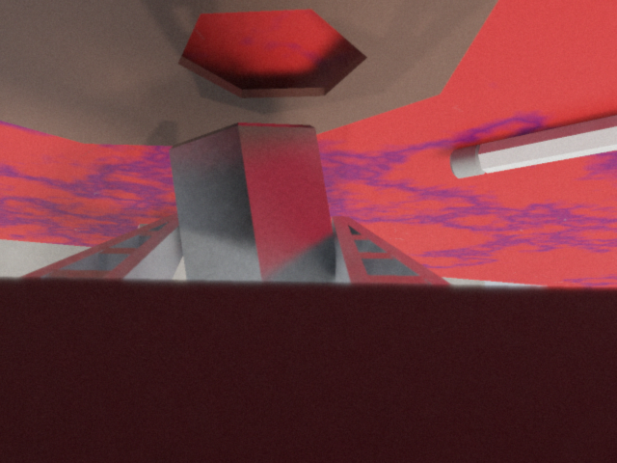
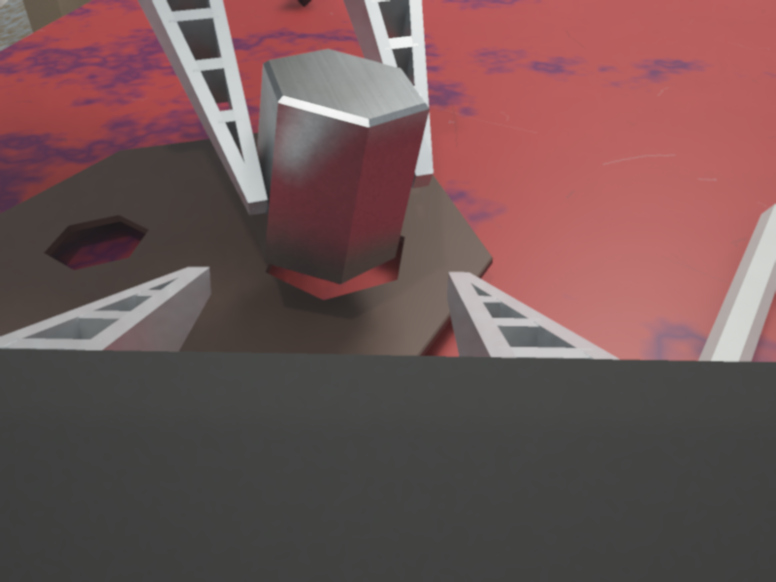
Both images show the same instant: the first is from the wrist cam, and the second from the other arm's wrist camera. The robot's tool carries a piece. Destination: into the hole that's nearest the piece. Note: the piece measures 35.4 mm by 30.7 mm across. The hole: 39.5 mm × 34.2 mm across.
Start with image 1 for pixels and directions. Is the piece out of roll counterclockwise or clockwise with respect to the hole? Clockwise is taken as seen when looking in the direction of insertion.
Counterclockwise
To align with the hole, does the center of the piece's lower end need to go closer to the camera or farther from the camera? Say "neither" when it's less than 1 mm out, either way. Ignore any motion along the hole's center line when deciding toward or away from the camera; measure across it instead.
Closer
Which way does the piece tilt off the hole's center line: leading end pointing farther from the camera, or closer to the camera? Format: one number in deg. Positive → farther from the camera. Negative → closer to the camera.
-4
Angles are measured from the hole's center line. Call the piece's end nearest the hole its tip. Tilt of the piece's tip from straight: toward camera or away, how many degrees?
Toward, 4°
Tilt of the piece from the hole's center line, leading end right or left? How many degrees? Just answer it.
11 degrees left
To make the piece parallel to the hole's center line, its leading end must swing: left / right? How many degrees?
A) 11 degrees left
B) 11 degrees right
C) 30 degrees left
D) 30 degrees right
B
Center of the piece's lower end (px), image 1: (245, 145)
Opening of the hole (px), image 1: (271, 60)
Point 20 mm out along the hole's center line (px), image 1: (268, 153)
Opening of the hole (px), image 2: (337, 254)
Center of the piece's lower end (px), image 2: (322, 240)
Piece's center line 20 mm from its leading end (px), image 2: (333, 166)
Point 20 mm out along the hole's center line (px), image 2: (332, 187)
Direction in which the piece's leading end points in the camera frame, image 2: [-0.18, 0.76, 0.62]
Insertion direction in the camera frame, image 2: [0.01, 0.79, 0.61]
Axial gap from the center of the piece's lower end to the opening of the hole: 14 mm
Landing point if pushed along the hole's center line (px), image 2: (326, 286)
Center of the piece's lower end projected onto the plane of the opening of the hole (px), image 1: (247, 88)
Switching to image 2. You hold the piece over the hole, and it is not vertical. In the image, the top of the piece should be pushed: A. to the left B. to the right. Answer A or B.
A
